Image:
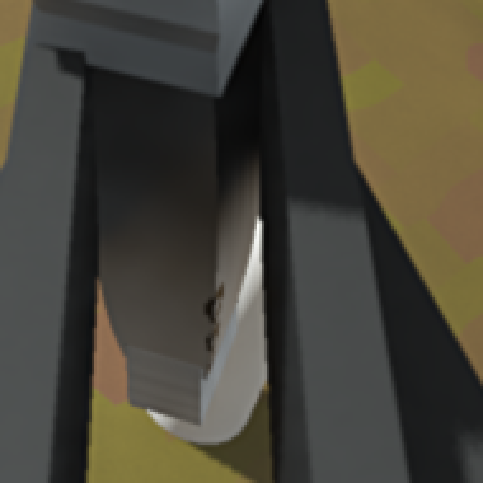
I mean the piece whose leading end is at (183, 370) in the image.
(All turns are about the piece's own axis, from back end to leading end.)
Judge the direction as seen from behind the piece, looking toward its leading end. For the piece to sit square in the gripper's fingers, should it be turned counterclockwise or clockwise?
counterclockwise

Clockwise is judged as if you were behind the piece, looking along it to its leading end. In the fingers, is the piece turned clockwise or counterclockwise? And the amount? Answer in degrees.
19° clockwise

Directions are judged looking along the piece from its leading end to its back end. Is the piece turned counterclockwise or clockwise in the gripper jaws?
counterclockwise
